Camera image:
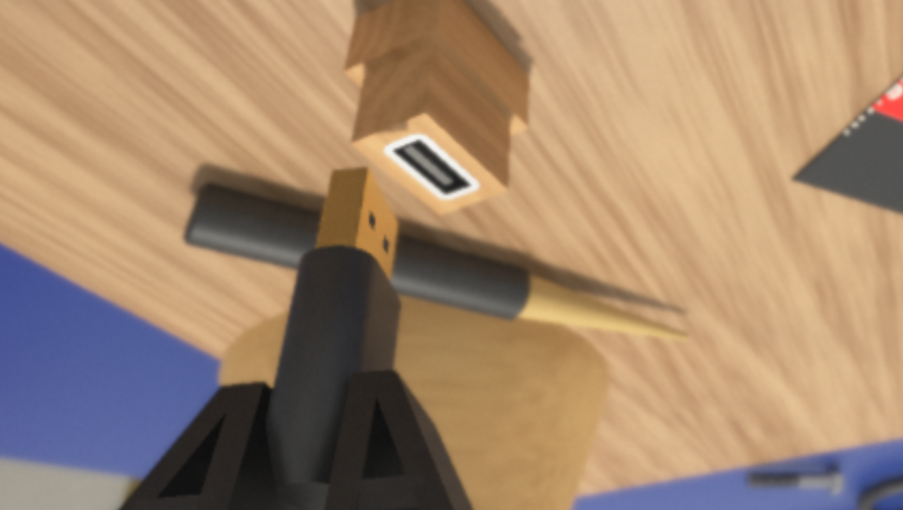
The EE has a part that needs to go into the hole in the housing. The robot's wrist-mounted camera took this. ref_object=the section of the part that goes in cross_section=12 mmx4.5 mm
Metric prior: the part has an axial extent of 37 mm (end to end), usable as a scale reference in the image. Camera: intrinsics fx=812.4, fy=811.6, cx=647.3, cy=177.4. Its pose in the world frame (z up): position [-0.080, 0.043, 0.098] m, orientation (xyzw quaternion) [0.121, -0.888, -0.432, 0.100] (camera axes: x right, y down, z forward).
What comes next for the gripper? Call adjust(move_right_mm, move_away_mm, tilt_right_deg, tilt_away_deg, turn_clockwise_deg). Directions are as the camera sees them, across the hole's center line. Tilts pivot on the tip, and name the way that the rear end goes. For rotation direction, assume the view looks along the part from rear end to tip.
adjust(8.0, 7.9, 0, 0, -22)
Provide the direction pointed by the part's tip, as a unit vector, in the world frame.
[0.01, 0.01, -1.00]
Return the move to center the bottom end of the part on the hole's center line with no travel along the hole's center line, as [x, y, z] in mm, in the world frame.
[-7.9, 7.9, 0.0]
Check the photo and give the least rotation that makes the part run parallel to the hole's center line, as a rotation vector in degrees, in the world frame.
[0, 1, 0]
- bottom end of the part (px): (366, 196)
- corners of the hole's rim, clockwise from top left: (390, 149), (419, 138), (473, 185), (445, 195)
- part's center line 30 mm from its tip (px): (328, 433)
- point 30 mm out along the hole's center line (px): (411, 363)
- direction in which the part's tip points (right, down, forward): [-0.08, -0.79, 0.61]
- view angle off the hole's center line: 52°
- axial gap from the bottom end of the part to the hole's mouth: 12.0 mm
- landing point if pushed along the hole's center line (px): (378, 124)
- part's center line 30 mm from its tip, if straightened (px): (325, 434)
